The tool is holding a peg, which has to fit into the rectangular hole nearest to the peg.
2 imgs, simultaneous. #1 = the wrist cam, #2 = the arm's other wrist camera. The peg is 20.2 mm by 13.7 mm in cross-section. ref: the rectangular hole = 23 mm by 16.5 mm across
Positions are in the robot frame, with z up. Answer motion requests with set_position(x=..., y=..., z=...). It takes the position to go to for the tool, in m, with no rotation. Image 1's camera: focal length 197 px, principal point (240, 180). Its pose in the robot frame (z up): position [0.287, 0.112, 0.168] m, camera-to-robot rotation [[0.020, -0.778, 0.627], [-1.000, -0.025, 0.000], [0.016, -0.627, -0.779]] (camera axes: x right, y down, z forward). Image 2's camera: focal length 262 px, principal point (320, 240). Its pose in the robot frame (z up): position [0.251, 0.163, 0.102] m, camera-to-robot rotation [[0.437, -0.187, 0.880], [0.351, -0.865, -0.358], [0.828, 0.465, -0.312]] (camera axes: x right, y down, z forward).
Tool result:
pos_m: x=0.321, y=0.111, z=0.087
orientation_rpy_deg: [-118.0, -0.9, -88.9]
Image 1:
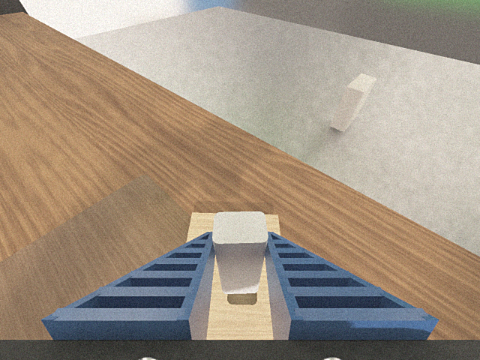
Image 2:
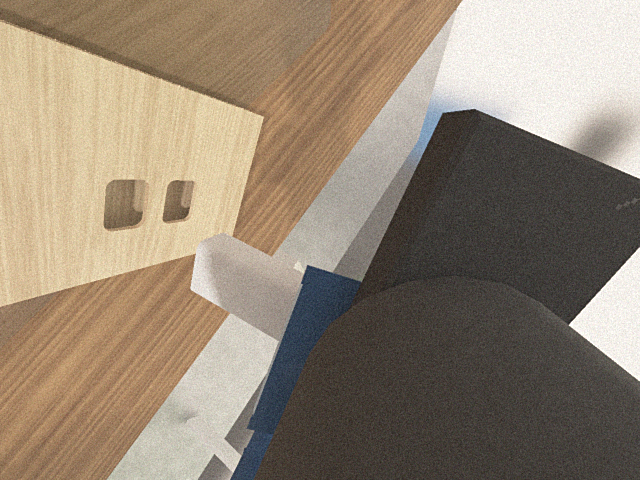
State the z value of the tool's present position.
0.087
